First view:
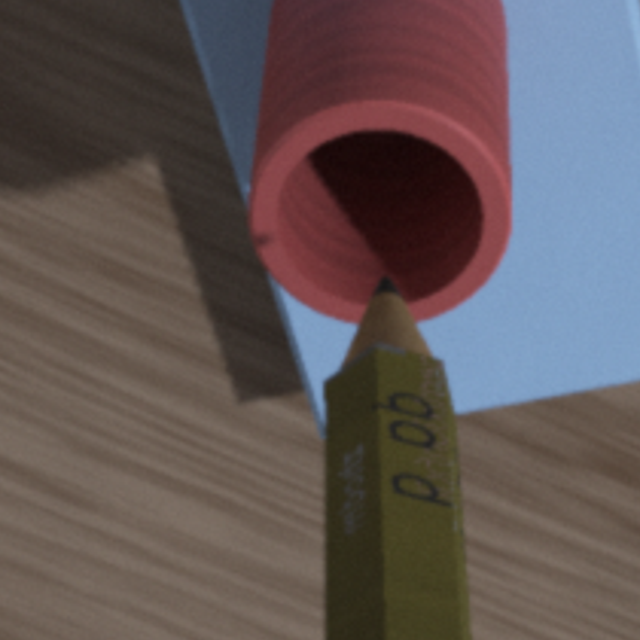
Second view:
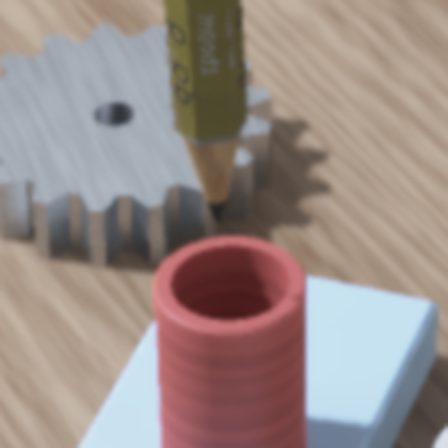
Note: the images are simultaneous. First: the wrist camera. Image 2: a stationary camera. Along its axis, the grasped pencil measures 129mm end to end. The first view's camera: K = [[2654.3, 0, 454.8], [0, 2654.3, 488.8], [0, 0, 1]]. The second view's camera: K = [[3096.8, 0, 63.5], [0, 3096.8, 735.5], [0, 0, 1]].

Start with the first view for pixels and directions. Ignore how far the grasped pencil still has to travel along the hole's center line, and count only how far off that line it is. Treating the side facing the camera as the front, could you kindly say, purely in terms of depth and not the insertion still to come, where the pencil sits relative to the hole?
In front of it
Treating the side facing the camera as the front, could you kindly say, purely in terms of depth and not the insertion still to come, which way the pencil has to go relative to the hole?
Toward the back
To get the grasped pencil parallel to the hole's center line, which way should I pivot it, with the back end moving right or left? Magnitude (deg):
2.4° left
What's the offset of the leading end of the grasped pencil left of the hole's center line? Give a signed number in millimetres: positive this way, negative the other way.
-1
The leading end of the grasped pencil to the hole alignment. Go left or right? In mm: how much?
1 mm left
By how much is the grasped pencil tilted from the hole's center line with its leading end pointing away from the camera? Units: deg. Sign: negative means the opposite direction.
0.2
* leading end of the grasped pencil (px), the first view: [385, 281]
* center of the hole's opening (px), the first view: [380, 219]
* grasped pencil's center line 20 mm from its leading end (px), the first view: [392, 448]
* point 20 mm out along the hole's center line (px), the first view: [373, 373]
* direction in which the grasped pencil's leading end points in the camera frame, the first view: [-0.04, -0.61, 0.79]
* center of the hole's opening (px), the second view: [230, 282]
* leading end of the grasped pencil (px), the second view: [217, 219]
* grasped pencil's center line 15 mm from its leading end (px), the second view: [210, 120]
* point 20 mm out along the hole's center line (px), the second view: [227, 155]
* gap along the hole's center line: 11 mm
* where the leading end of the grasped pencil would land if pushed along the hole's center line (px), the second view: [219, 287]
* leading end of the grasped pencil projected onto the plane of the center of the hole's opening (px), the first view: [388, 201]
